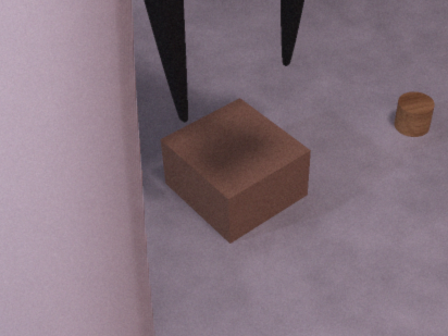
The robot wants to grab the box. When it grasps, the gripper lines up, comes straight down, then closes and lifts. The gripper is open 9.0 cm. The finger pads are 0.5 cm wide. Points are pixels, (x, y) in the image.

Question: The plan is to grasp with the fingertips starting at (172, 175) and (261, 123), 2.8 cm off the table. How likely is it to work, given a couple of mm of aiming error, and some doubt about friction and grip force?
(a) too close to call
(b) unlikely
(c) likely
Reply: c
